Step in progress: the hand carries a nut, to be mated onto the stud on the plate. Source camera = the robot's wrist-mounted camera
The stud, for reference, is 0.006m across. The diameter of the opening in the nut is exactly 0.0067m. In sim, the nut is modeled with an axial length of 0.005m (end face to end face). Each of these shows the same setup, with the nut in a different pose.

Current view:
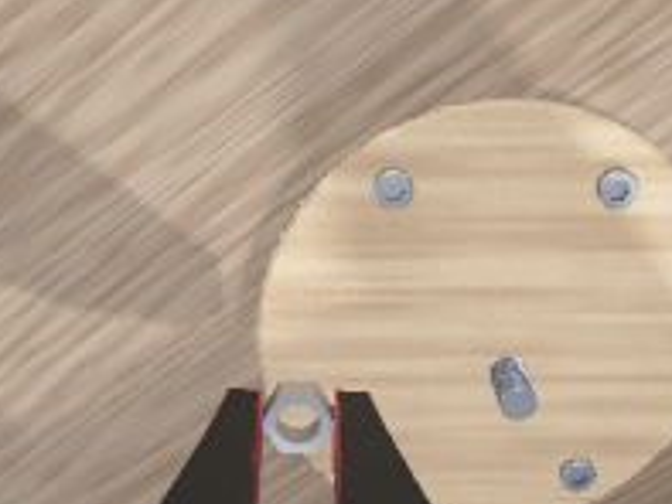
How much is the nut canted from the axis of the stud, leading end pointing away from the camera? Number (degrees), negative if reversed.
0
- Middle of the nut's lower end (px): (297, 408)
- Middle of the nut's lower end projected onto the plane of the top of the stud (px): (298, 406)

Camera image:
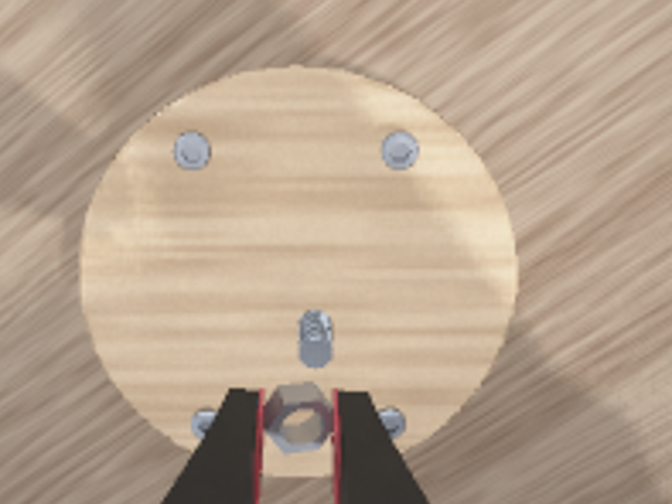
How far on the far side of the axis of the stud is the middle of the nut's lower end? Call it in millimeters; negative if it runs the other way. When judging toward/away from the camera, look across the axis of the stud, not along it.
1.5
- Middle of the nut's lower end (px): (294, 407)
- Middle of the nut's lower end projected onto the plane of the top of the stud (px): (295, 361)

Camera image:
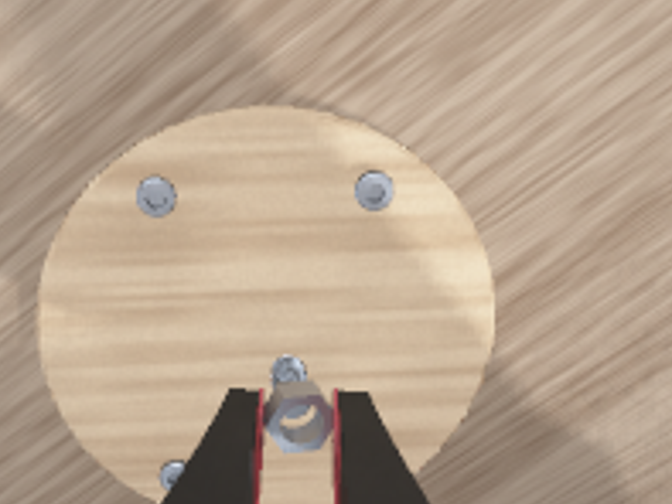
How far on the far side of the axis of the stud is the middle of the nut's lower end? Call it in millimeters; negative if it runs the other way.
-1.7
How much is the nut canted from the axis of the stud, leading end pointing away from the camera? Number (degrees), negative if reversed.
-2
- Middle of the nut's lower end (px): (295, 408)
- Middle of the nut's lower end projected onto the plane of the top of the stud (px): (292, 394)

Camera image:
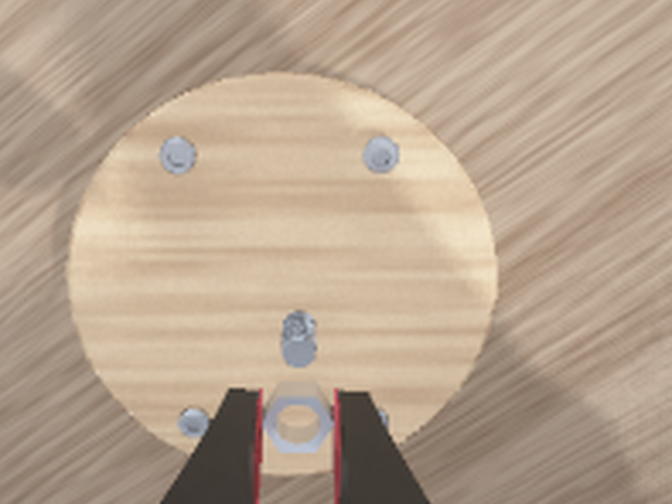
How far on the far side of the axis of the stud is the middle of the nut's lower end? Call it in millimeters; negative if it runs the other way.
0.0
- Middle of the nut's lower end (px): (297, 408)
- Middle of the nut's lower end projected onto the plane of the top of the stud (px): (298, 353)

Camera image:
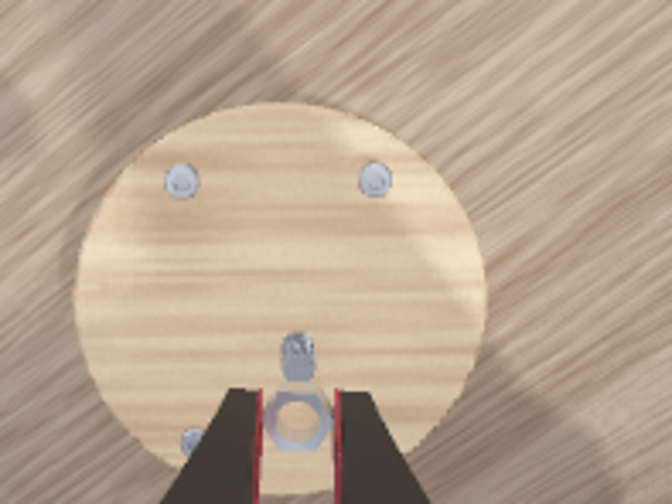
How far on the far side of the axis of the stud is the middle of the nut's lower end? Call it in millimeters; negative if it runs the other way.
-3.5
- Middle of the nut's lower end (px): (299, 409)
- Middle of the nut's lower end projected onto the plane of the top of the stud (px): (297, 350)

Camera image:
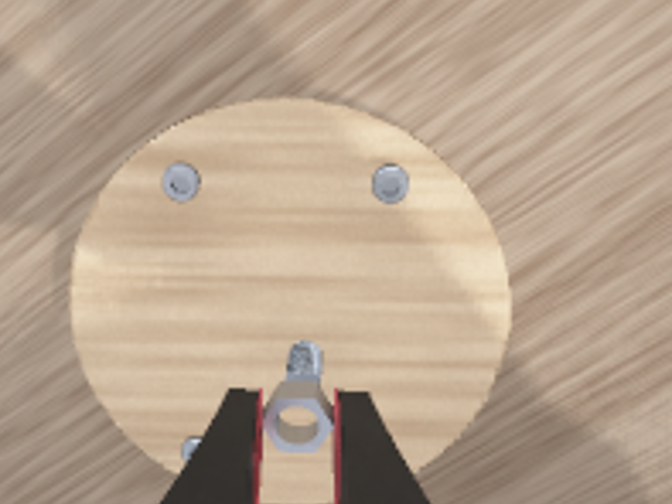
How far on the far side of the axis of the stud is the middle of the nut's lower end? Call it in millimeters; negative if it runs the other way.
-2.5
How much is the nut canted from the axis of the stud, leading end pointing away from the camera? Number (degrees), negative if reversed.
-3
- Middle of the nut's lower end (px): (299, 407)
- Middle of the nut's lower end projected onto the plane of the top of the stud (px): (302, 372)

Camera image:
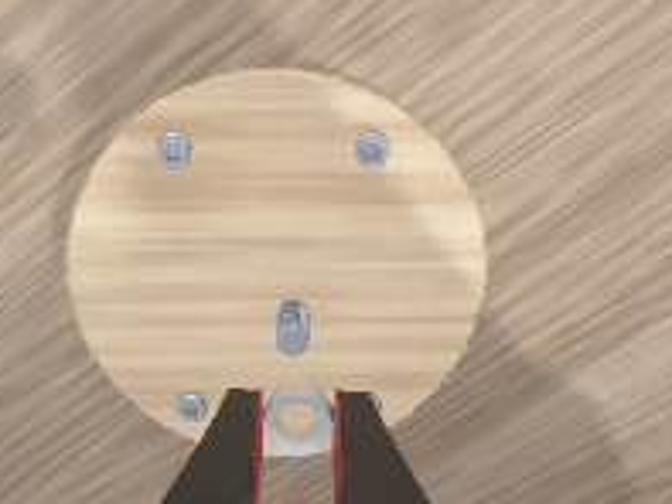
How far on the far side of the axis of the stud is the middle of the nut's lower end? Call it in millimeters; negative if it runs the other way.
-1.7
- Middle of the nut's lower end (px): (298, 408)
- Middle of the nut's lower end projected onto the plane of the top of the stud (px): (299, 334)
